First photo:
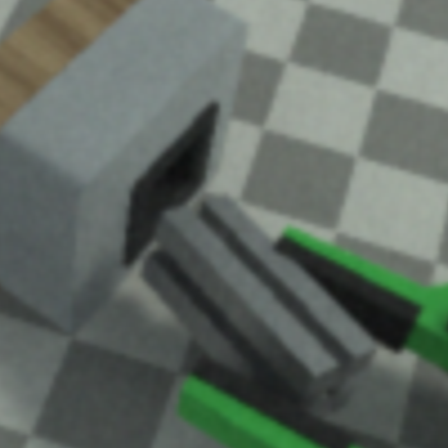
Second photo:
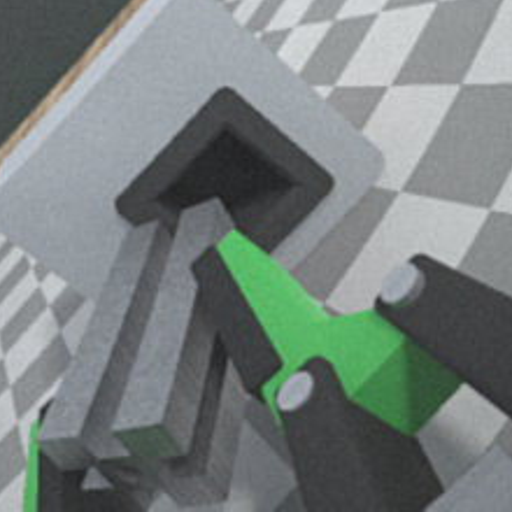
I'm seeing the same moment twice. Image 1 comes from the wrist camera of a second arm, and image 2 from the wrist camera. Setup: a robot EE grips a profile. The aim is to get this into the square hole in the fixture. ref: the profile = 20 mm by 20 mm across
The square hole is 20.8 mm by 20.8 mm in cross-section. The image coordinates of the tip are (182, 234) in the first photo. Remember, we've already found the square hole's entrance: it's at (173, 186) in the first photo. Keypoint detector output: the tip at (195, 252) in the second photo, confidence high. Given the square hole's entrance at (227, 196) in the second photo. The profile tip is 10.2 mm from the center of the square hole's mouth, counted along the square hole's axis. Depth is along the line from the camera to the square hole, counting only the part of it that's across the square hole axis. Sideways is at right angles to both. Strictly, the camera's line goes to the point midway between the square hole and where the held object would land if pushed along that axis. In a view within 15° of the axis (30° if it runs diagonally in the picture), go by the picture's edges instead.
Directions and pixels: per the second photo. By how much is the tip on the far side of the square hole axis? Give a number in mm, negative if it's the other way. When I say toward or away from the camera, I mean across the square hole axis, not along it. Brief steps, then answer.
The second photo: tip at (195, 252), square hole at (227, 196)
The first photo: tip at (182, 234), square hole at (173, 186)
Let g be the gap along the axis, d the offset away from the second photo's camera, and s the offset to the right in the second photo
s ≈ -10.0 mm
In the second photo it looks 7.4 mm out along the axis: 0.44 g + 0.89 d + 0.07 s = 7.4
In the first photo it looks 7.9 mm out along the axis: 0.96 g + 0.13 d + 0.25 s = 7.9
Solving: g = 10.3 mm, d = 4.0 mm
Answer: 4.0
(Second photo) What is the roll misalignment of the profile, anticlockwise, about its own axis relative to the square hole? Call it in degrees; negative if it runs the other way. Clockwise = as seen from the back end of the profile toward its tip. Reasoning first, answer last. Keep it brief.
Across its tip, its midline runs from (151, 267) to (241, 236)
Matched to the square hole, that would run from (160, 277) to (231, 225)
So it's rolled about 18° clockwise
Answer: -18
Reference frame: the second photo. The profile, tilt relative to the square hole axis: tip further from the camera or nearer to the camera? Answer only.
Nearer
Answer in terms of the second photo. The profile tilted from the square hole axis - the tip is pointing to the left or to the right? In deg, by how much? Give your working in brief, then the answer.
Tip at (195, 252)
50 mm back along its center line: (135, 460)
If it were straight, that would be at (244, 422)
The difference has a component of 119.5 px to the left
At about 7.43 px/mm, that's 119.5 / 7.43 = 16.1 mm
Its back end leans asin(16.1 / 50) = 19° that way, so its tip points to the right
Answer: 19° right
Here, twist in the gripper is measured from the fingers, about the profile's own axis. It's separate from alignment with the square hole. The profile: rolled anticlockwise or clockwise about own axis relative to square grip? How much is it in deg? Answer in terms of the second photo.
19° clockwise
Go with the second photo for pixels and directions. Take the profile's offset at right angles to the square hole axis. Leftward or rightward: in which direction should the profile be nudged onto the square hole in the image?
Rightward
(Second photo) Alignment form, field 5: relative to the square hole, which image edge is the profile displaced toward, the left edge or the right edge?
Left edge
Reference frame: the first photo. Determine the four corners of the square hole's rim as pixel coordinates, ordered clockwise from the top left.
(201, 134), (192, 185), (144, 238), (151, 187)
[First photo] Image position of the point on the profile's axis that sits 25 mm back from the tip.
(249, 305)
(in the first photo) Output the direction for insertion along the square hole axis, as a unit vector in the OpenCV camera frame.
[-0.82, -0.51, 0.28]
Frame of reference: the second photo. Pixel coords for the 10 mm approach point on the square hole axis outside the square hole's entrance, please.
(237, 217)
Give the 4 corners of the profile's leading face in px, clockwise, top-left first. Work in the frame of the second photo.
(126, 230), (217, 197), (263, 273), (174, 301)
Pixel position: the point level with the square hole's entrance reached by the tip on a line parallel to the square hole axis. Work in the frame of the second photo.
(188, 230)
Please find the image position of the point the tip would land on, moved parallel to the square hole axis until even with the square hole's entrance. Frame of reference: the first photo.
(147, 211)
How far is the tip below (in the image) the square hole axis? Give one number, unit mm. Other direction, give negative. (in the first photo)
8.4
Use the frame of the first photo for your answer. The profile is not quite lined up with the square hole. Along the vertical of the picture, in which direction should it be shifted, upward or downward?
Upward
